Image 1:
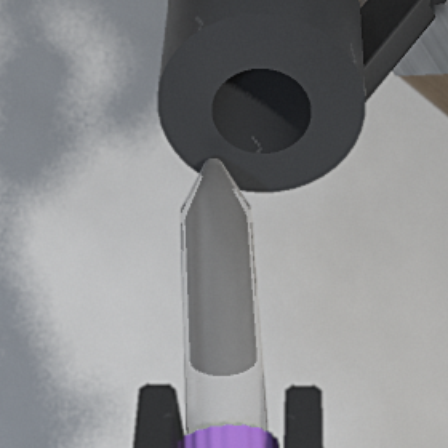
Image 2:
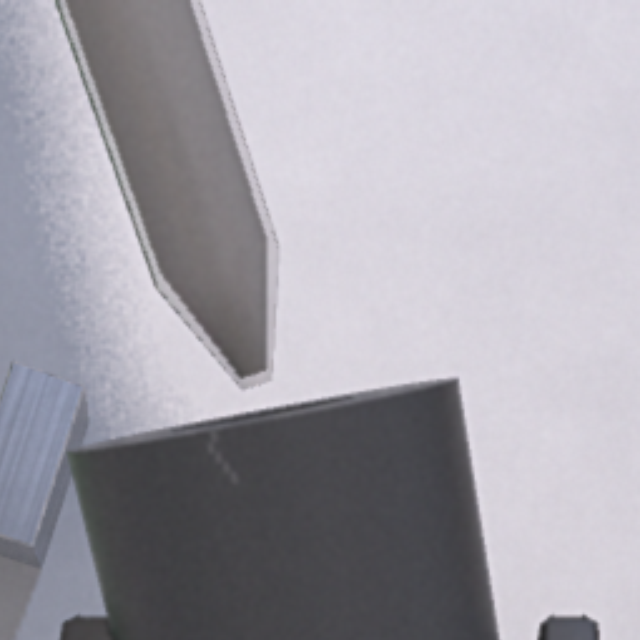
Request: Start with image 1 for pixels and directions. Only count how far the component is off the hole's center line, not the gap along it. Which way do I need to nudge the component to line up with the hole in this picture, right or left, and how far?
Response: Right, 6.1 mm

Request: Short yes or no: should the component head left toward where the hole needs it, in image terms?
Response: No

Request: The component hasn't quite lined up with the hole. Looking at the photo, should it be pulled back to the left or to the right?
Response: It should be pulled back to the right.

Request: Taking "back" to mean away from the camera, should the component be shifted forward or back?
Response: forward

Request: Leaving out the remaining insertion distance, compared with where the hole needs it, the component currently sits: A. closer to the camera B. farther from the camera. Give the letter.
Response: B

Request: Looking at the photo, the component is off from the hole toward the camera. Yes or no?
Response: No

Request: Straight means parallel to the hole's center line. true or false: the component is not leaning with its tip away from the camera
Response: true

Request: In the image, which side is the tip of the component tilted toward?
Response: Left
